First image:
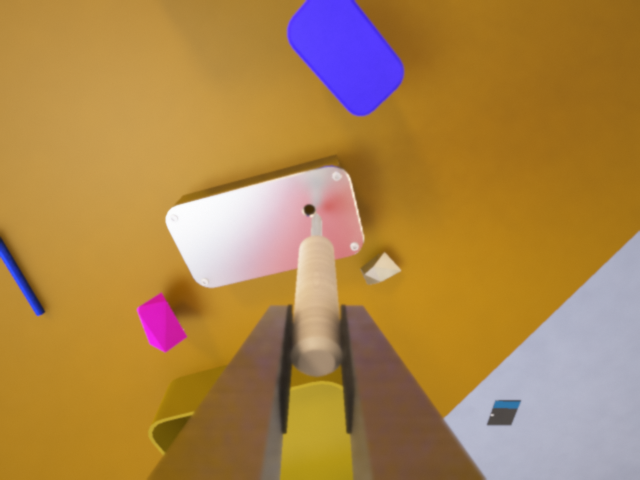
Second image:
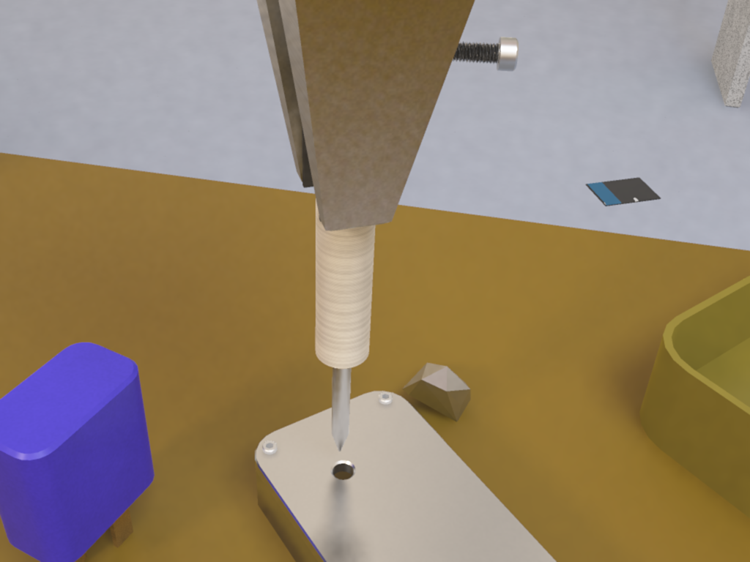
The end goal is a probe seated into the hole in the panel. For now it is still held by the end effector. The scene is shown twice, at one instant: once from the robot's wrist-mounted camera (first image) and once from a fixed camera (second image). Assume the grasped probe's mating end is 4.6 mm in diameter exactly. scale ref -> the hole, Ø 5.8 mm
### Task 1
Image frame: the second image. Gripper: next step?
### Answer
Shift the probe 1.1 mm right and 3.3 mm closer to the camera. Then push it straight in.
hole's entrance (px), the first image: (309, 210)
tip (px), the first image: (316, 213)
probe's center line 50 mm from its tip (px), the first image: (316, 271)
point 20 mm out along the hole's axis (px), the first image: (308, 228)
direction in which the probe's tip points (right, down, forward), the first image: [0.00, -0.46, 0.89]
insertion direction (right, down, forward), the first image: [0.00, -0.46, 0.89]
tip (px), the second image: (339, 450)
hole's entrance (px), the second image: (343, 470)
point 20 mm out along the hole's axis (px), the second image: (344, 416)
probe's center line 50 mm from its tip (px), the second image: (343, 303)
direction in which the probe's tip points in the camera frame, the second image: [-0.04, 0.80, 0.60]
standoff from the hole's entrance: 4.0 mm
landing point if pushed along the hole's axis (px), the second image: (339, 460)
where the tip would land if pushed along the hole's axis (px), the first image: (316, 210)
